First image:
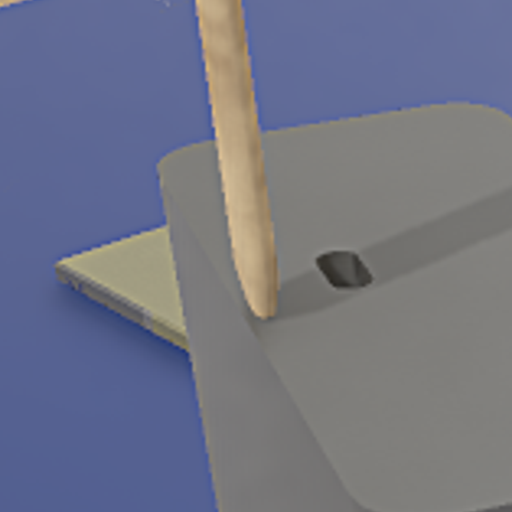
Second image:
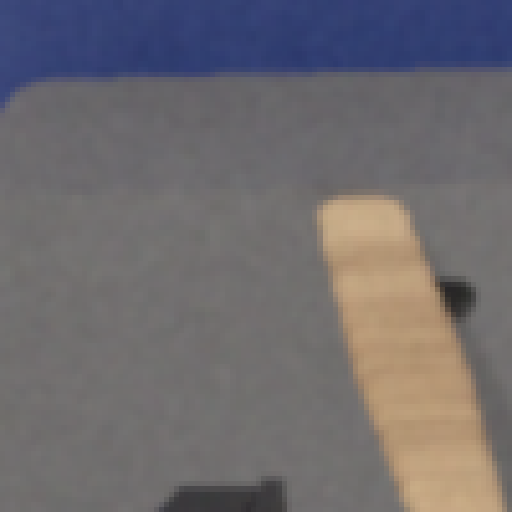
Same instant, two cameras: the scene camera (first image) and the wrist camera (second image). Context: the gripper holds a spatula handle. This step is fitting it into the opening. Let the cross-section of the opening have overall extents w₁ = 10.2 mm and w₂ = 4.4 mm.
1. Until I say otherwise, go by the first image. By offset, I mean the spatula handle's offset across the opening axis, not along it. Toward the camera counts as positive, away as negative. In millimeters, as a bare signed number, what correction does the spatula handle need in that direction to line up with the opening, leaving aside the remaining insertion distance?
-8.4

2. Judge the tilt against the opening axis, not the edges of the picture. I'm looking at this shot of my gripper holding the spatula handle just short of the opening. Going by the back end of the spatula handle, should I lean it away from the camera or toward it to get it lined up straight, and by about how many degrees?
Toward the camera, 5°

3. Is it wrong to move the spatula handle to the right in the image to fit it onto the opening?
No
